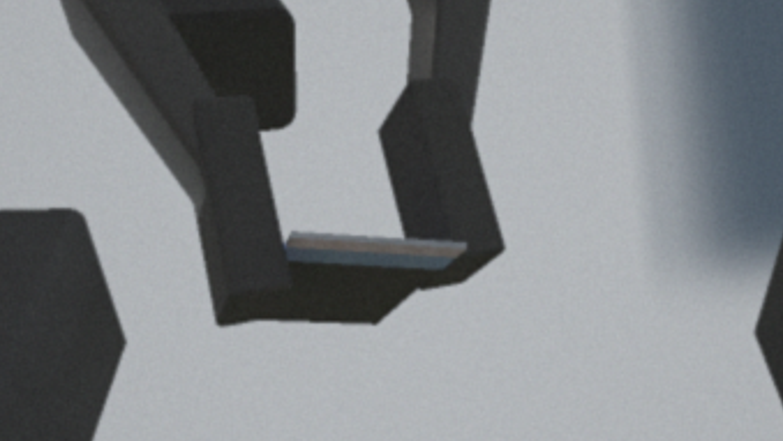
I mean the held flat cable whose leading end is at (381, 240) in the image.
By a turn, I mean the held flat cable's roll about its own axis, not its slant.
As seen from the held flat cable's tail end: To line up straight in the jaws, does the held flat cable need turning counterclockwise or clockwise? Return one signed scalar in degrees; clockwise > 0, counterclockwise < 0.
13
